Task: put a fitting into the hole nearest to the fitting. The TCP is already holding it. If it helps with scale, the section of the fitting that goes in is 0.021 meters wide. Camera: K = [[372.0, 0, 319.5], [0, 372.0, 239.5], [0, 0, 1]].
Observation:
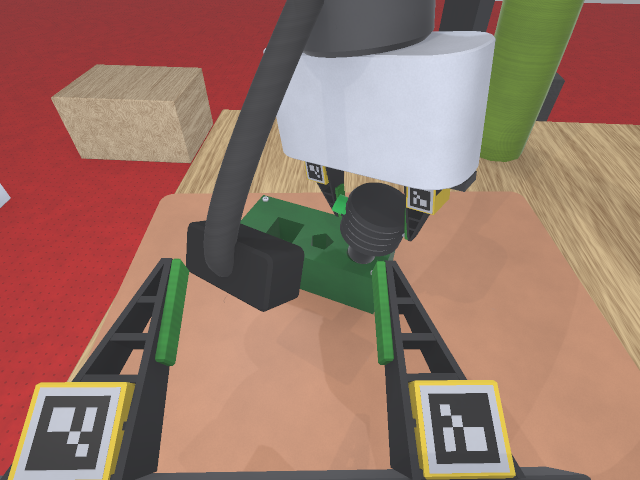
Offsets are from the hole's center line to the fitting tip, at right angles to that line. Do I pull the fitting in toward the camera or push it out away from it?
Push it out away from the camera, 4.5 mm.
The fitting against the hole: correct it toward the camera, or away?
away
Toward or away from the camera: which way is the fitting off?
Toward the camera
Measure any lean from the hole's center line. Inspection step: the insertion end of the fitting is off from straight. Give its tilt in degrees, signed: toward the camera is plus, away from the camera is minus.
-4.9°
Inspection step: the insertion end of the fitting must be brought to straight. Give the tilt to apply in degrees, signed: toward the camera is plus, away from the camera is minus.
4.9°
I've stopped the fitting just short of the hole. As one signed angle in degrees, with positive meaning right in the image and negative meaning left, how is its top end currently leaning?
10.1°
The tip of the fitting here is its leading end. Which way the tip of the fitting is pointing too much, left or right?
It points too much to the left.
